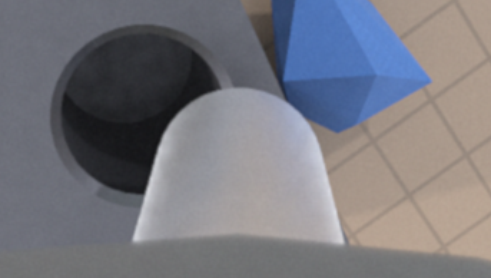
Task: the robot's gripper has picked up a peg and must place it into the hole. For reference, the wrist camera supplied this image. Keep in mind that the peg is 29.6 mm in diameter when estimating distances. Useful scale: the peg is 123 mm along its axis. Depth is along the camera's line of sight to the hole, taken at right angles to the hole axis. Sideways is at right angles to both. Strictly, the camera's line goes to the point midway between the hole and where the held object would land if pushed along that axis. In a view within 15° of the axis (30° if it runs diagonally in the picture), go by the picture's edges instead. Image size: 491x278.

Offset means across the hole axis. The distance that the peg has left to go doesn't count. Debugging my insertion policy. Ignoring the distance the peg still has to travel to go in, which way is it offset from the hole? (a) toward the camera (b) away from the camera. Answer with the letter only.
b

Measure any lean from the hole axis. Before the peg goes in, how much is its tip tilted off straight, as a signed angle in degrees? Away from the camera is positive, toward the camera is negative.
+6°

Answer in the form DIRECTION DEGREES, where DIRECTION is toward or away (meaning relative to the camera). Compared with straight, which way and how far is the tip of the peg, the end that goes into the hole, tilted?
away 6

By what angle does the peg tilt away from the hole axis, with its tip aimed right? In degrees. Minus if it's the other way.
7
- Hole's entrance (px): (145, 118)
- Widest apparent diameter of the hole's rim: 166 px
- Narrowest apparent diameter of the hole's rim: 161 px
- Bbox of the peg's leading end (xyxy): [168, 97, 310, 237]
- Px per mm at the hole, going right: 5.4
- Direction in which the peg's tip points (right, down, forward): [-0.03, -0.32, 0.95]

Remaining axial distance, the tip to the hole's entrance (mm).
Can't tell exactly from nearly end-on: about 9 to 35 mm. A look from the side would help.
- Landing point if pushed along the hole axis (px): (227, 145)
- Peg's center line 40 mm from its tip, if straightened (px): (279, 242)
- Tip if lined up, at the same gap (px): (152, 140)
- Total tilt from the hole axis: 9 degrees
